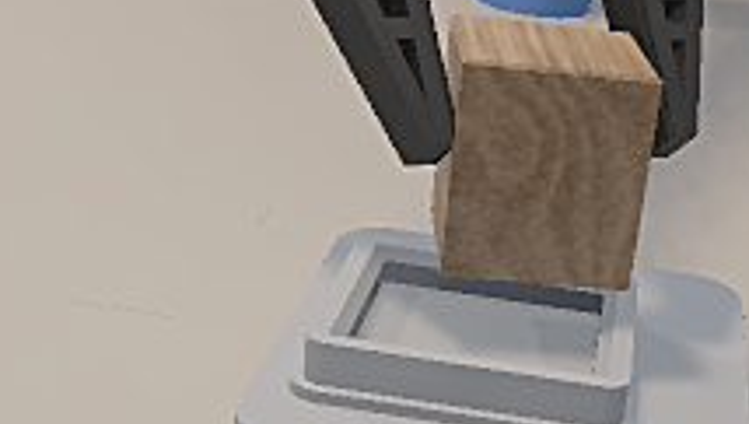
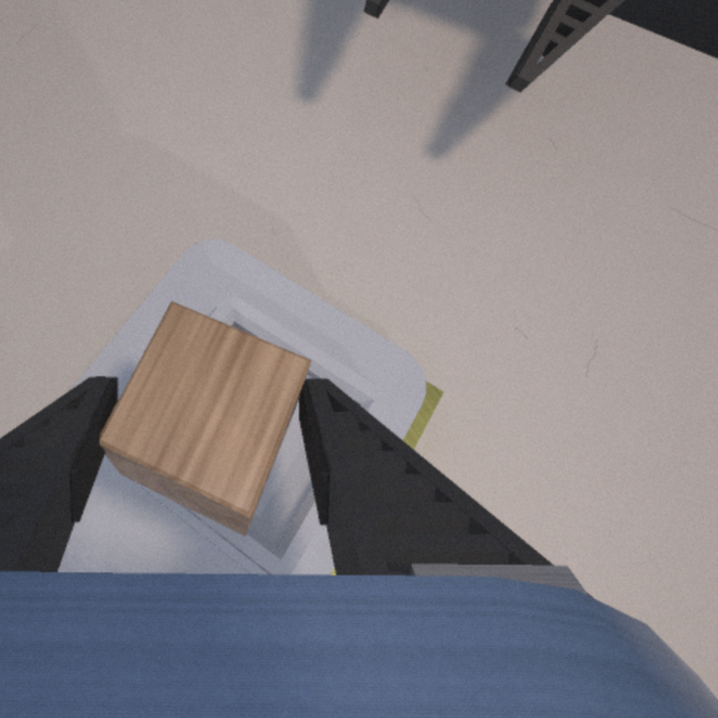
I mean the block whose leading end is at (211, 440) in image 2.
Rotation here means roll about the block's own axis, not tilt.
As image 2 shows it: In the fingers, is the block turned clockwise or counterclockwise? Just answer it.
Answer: clockwise

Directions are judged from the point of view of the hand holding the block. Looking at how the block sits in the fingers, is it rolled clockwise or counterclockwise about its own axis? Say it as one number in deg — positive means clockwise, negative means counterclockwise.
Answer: +23.6

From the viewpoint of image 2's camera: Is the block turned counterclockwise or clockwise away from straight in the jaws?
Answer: clockwise

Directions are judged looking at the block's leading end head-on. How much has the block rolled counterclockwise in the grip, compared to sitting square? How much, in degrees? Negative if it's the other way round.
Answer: +23.6
